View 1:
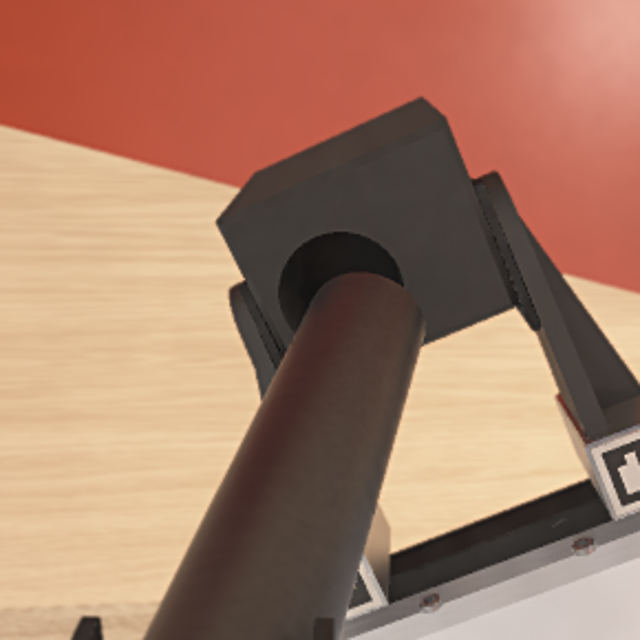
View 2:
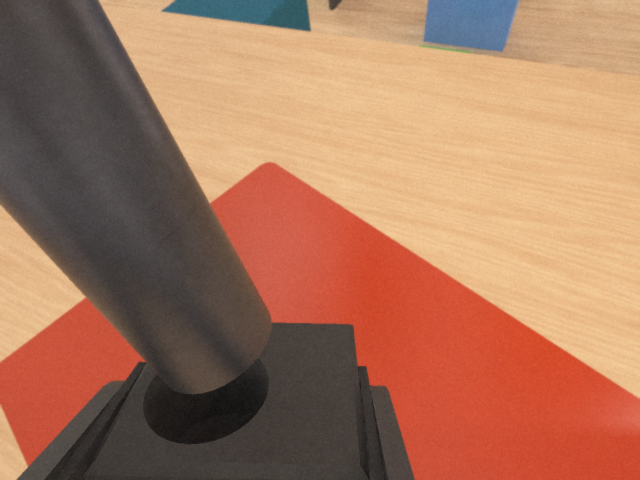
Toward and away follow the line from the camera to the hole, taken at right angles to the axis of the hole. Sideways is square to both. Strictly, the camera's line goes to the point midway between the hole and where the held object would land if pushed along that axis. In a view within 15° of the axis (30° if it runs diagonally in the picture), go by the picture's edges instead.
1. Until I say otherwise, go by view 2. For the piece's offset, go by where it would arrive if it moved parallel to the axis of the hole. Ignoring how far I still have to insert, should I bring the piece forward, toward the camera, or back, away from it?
I should bring it back.

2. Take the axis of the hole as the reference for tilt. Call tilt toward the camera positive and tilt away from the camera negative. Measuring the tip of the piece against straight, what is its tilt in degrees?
-2°

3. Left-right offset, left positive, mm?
-2.7 mm

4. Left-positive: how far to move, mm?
2.7 mm

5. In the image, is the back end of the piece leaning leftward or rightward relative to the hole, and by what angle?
Leftward, 20°
